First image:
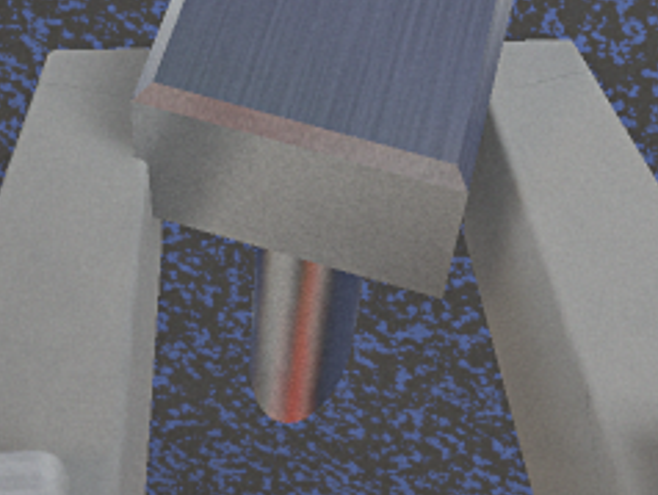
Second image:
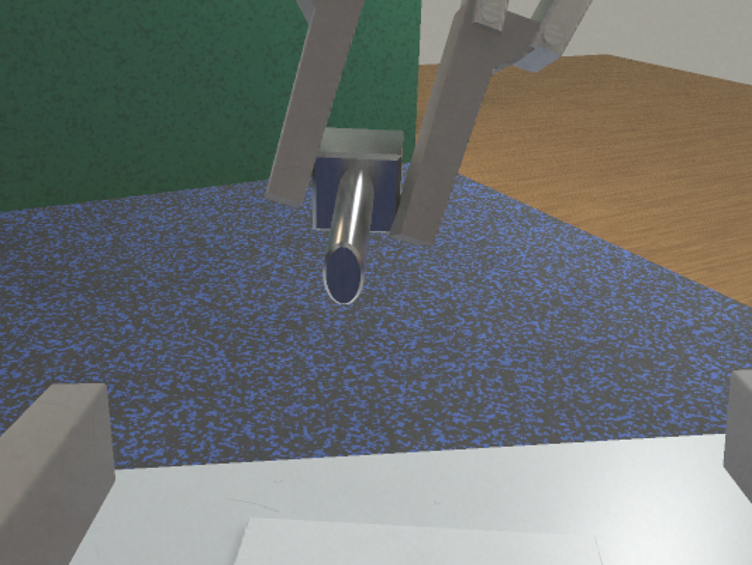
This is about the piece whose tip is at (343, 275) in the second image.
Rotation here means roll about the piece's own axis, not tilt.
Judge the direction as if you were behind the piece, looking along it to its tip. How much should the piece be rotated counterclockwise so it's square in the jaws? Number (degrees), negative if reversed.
+18
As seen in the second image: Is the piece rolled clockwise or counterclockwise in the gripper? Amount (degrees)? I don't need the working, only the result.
Counterclockwise, 18°
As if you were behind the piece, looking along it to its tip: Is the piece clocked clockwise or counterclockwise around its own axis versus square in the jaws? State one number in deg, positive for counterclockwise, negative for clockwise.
-18
